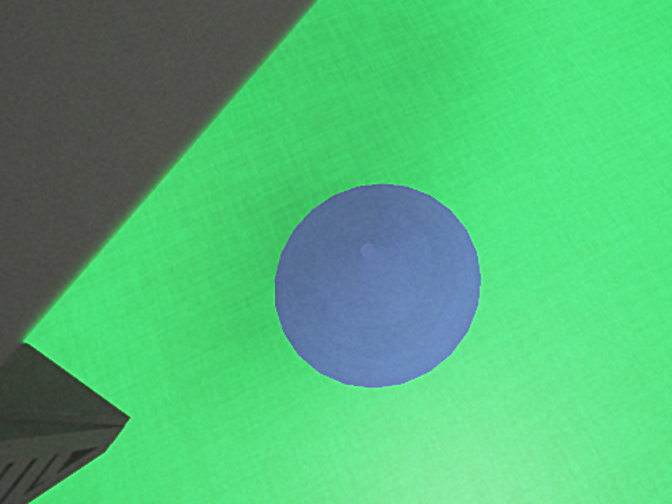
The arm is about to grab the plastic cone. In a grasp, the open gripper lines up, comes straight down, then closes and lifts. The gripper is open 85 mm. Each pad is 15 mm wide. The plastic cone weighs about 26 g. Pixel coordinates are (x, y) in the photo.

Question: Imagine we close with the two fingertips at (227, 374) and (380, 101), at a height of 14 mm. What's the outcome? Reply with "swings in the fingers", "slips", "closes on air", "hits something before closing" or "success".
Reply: slips
